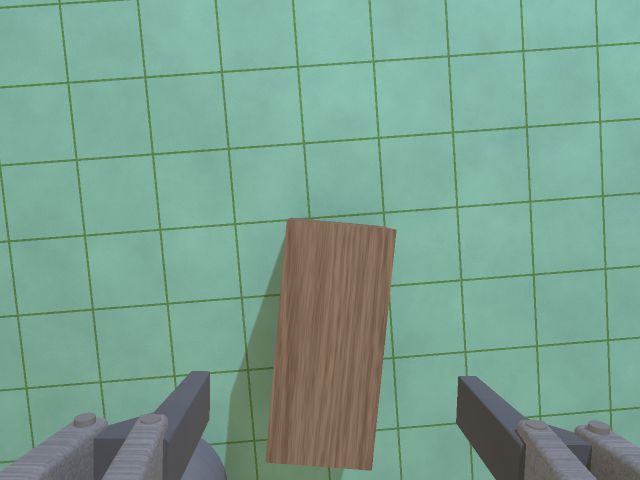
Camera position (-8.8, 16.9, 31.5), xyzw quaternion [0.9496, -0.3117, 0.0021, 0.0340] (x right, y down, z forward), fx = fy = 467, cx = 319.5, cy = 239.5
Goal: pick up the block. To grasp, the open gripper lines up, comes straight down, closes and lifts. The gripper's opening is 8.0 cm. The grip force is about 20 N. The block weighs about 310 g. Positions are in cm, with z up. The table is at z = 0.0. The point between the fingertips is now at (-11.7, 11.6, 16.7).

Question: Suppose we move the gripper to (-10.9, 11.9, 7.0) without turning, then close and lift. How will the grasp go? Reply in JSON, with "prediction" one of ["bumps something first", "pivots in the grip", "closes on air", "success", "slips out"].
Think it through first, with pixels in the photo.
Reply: Open fingertips: (258, 308) and (408, 311)
Their height above the table: 7.0 cm
Way in: clear.
Between the pads: nothing. They close 0.5 cm short of it.
Answer: {"prediction": "closes on air"}
